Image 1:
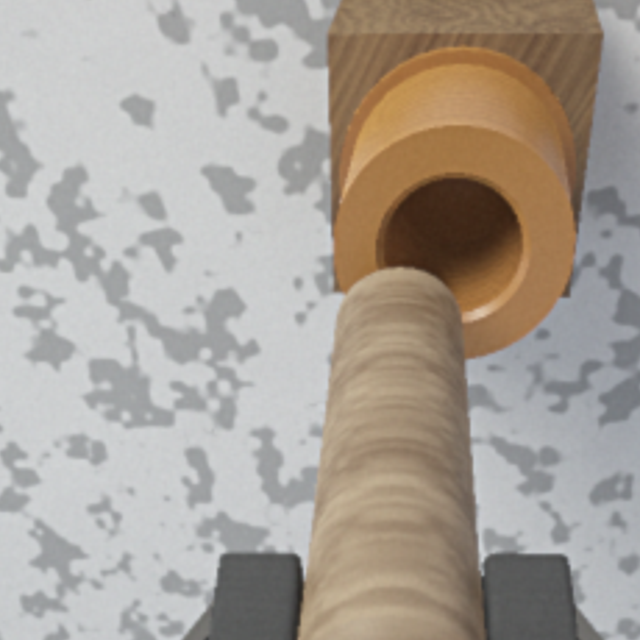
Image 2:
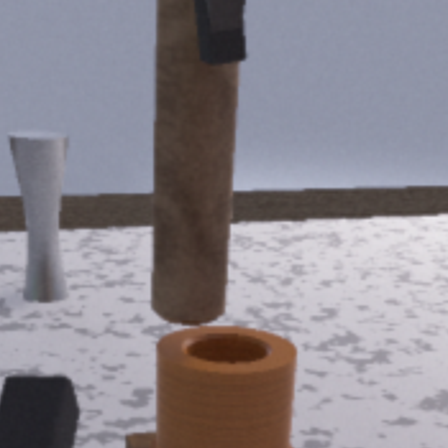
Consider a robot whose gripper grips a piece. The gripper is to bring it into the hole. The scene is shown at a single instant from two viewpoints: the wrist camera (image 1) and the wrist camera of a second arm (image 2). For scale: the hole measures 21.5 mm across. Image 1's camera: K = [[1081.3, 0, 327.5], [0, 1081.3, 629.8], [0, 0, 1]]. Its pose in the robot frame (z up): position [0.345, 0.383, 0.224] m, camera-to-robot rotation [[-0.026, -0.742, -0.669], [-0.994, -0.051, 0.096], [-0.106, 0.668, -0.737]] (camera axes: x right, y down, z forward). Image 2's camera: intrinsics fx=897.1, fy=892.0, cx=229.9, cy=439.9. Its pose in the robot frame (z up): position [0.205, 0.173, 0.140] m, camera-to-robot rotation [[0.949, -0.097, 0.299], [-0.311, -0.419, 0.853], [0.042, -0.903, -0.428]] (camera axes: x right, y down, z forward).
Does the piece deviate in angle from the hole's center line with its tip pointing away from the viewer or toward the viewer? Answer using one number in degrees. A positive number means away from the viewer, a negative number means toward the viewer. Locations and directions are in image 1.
0.2
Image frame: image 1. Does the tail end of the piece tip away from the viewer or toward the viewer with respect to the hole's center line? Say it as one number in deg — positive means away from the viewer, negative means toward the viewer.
-0.2
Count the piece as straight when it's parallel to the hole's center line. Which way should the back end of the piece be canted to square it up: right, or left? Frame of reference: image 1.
It should be canted left.
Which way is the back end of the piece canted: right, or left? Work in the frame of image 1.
It's canted right.
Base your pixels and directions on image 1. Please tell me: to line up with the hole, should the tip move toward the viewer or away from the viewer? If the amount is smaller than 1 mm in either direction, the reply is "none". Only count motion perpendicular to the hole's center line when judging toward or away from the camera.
toward
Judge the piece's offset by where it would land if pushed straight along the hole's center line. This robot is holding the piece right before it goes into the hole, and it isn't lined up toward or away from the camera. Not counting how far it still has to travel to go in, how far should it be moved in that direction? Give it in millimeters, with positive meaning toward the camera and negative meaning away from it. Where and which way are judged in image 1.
+8.9 mm
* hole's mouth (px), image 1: x=452, y=251
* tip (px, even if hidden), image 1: x=398, y=323
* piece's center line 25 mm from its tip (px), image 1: x=397, y=406
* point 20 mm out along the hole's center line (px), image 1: x=449, y=310
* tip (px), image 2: x=188, y=315
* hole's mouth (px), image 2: x=227, y=347
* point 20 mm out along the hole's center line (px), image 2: x=230, y=272
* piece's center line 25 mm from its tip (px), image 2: x=191, y=220
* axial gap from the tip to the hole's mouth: 6.9 mm
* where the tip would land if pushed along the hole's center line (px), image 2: x=187, y=340
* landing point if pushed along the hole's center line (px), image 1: x=401, y=303
